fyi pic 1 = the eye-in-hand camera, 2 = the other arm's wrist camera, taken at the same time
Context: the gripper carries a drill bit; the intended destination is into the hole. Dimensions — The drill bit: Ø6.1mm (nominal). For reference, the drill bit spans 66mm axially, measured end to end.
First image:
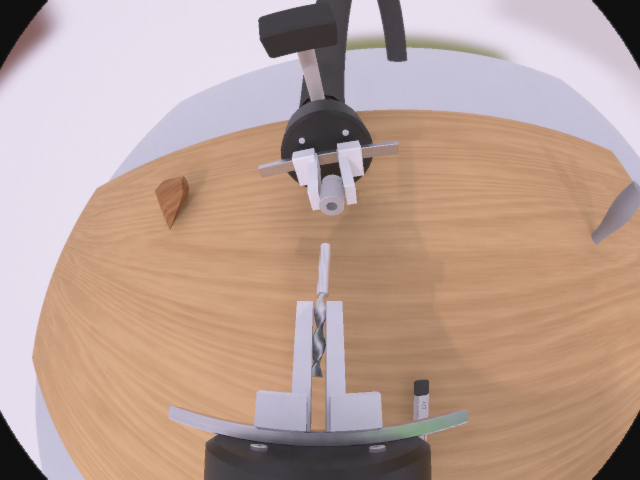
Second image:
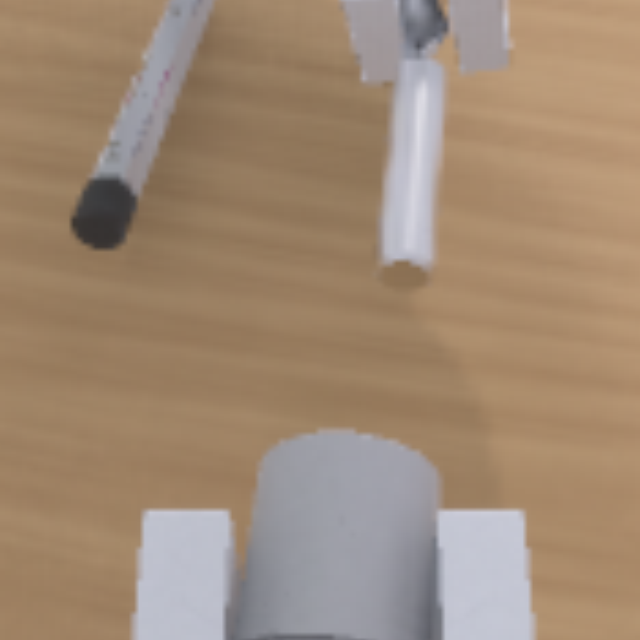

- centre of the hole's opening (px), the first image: (331, 206)
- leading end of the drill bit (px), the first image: (325, 245)
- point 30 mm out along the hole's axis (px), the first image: (329, 246)
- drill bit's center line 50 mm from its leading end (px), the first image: (318, 339)
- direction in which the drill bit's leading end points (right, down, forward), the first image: [0.07, -0.75, 0.65]
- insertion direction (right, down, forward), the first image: [0.07, -0.76, 0.65]
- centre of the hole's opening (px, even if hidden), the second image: (350, 475)
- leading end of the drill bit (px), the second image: (403, 276)
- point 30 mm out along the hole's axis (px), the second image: (378, 205)
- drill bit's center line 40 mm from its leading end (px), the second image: (425, 14)
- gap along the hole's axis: 25 mm
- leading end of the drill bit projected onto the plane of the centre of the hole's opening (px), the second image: (384, 505)
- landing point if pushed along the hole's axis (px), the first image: (328, 213)

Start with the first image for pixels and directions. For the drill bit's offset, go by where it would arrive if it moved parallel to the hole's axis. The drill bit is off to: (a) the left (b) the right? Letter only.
a

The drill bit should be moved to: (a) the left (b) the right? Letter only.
b

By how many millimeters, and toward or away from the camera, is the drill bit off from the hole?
5 mm away from the camera.

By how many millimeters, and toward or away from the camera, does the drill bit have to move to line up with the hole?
5 mm toward the camera.
